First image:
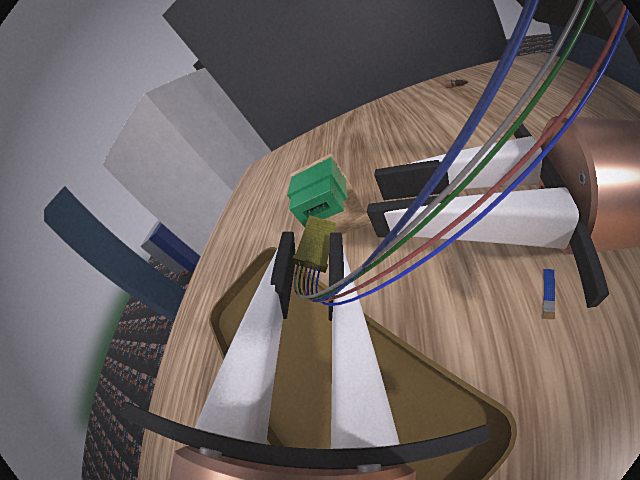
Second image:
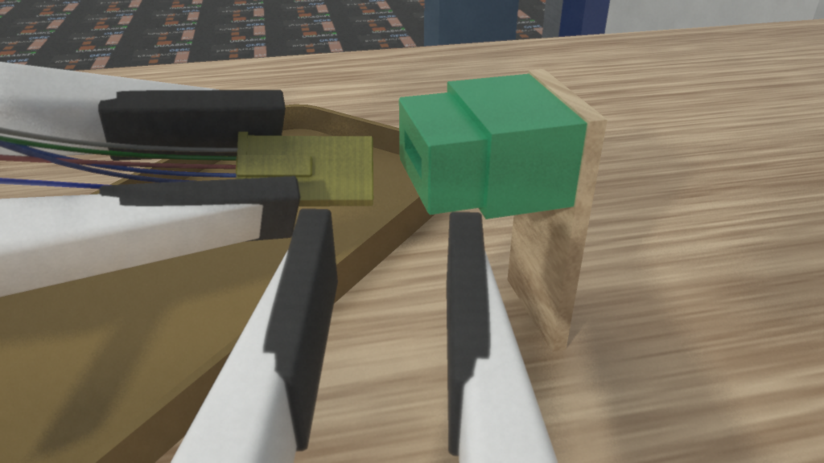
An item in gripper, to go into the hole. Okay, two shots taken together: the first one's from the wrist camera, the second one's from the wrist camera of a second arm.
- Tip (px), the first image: (322, 221)
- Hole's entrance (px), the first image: (316, 210)
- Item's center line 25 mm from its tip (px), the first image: (311, 257)
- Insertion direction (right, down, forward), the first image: [0.03, -0.72, 0.69]
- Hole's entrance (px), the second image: (412, 153)
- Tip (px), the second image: (373, 171)
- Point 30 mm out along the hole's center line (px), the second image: (281, 169)
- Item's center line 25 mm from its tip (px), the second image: (259, 171)
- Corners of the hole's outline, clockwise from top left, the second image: (404, 129), (421, 158), (421, 179), (404, 149)
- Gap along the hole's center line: 10 mm
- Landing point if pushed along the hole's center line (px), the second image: (416, 165)
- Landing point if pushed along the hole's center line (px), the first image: (322, 209)

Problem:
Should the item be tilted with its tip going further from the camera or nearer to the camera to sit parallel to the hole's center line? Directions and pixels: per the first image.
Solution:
Further

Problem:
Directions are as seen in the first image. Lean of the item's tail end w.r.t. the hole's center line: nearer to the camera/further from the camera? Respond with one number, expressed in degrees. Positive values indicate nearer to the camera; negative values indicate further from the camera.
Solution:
-4

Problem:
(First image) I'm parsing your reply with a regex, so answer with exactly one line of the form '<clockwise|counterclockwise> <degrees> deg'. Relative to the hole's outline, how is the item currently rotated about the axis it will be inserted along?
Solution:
clockwise 41 deg

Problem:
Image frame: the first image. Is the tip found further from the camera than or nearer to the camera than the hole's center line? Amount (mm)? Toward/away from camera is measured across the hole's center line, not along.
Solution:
Nearer, 1 mm

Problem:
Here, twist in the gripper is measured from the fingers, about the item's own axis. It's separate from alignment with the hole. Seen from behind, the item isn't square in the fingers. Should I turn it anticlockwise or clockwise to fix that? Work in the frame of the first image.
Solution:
anticlockwise

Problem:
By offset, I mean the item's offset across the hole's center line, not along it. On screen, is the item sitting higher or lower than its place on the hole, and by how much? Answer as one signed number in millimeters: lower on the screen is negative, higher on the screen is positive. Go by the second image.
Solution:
-3 mm

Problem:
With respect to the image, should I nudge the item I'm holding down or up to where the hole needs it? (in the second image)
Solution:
up
